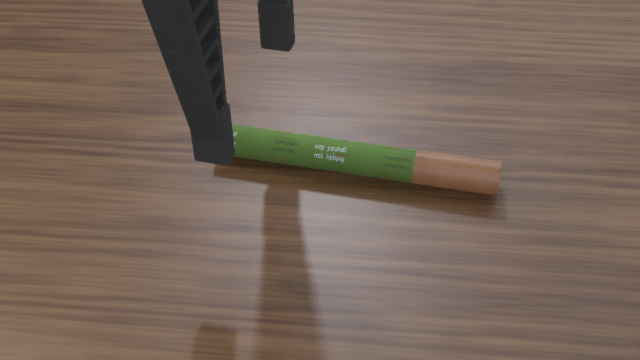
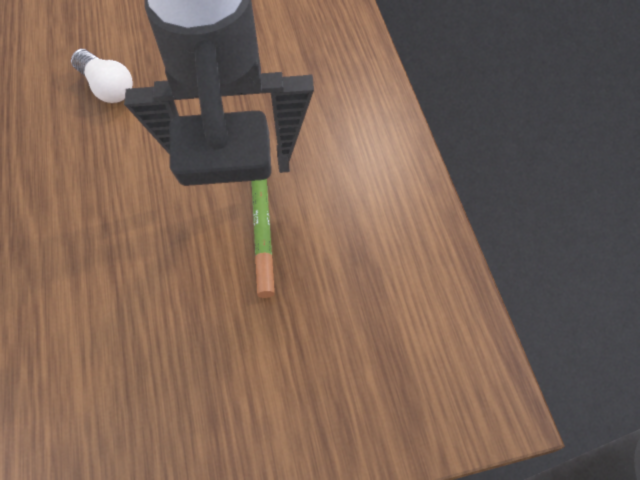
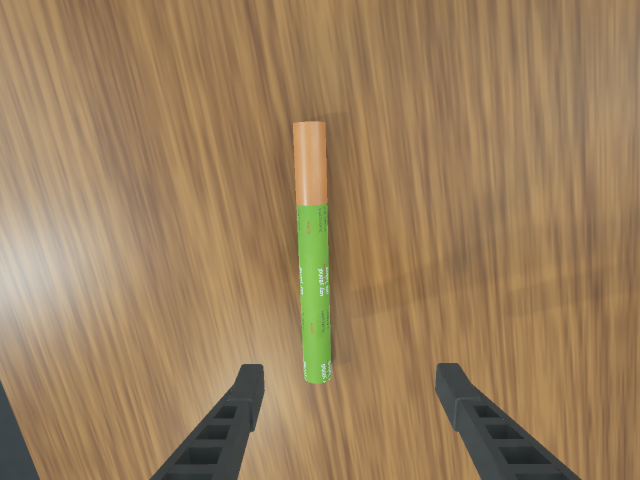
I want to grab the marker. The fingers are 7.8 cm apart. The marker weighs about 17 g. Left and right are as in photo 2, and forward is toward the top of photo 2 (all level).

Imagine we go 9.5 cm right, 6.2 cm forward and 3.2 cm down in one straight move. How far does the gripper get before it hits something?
All the way
